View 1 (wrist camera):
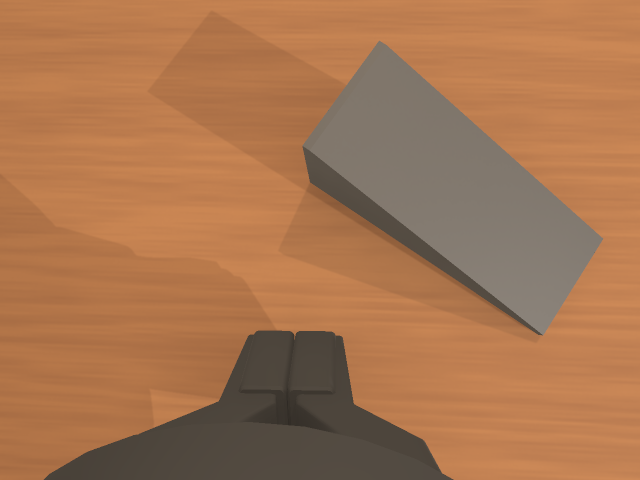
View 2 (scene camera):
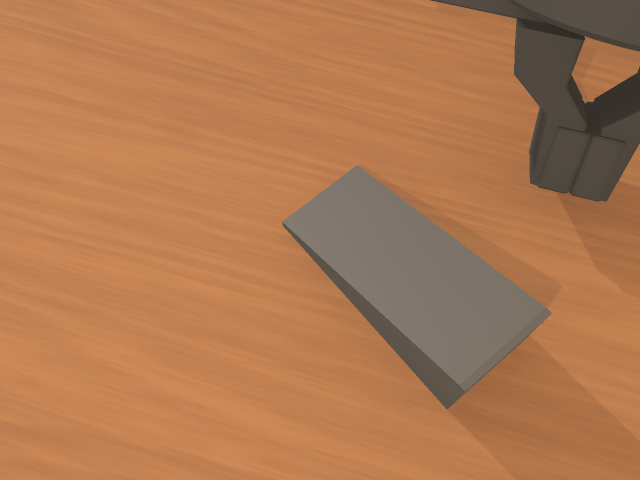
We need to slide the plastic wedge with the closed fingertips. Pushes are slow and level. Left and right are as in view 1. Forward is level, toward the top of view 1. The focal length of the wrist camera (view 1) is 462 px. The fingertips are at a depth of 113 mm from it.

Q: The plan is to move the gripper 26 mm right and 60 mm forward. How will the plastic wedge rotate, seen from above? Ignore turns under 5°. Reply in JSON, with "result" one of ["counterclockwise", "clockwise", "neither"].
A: {"result": "clockwise"}
